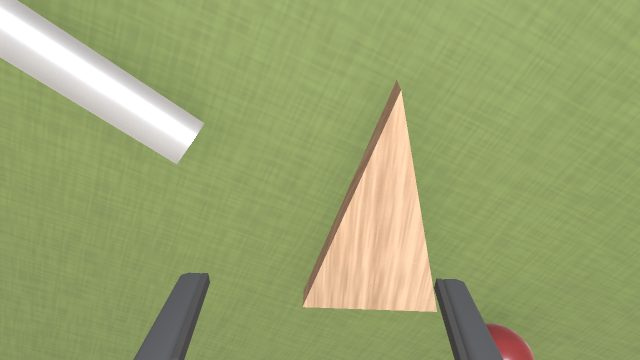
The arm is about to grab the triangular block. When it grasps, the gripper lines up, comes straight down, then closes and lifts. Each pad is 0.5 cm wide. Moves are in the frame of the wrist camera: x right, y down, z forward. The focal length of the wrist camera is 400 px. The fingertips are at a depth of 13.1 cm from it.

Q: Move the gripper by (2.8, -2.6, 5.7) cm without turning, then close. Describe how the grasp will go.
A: It's held firmly, and lifts cleanly.
